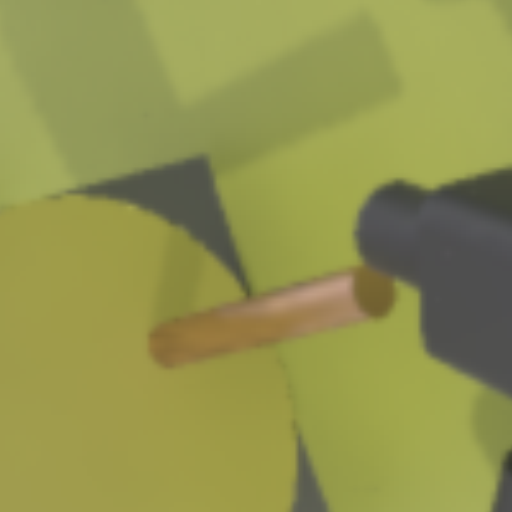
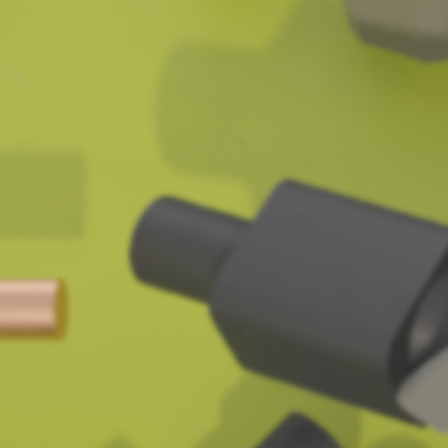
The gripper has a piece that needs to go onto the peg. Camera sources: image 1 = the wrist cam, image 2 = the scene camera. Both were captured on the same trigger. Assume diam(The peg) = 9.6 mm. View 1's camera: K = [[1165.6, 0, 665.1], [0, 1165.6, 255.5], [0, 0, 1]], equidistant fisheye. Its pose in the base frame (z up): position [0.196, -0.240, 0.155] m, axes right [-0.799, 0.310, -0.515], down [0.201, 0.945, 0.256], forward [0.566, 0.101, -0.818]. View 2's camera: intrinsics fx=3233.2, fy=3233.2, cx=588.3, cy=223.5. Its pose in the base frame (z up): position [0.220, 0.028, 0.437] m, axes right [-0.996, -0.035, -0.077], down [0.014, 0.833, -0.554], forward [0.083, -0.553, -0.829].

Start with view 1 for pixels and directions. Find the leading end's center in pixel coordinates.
[391, 225]
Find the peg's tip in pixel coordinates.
[374, 290]
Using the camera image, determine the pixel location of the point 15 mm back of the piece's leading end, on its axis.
[453, 251]
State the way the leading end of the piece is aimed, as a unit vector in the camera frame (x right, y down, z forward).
[-0.75, -0.27, 0.60]
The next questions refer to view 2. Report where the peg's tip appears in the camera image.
[61, 309]
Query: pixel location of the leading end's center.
[156, 239]
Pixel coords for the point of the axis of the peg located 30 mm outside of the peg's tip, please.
[255, 309]
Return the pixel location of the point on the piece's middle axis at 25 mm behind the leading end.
[290, 281]
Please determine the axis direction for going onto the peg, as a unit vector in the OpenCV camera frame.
[-1.00, 0.00, 0.09]
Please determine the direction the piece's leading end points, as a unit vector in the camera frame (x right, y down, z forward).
[-0.86, -0.25, 0.45]
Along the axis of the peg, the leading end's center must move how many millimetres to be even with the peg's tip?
15 mm
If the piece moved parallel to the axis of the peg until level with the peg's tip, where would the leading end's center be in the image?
[62, 239]
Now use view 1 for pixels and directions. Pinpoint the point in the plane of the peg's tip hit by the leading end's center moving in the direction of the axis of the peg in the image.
[333, 244]
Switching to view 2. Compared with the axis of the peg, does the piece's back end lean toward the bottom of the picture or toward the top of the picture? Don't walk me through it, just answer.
Down
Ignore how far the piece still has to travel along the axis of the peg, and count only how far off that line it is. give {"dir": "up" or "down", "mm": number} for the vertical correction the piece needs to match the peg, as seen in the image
{"dir": "down", "mm": 11}
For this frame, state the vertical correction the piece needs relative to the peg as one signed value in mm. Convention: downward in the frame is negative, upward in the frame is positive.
-11 mm
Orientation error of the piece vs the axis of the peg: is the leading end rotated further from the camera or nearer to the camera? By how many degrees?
22° further
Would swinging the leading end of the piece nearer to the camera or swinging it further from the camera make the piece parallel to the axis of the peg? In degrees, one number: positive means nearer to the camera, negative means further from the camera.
22
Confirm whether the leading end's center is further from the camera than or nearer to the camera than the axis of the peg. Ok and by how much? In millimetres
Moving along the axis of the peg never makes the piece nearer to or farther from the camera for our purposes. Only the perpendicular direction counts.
1 mm further
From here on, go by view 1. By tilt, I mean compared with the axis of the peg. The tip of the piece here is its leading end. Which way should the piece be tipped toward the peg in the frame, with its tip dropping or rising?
dropping
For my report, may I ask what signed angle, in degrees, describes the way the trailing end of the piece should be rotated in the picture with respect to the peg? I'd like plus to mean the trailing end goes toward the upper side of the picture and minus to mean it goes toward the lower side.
+25°
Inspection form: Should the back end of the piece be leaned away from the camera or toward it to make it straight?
The back end should be leaned 9° away from the camera.
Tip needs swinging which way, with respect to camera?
Toward the camera.
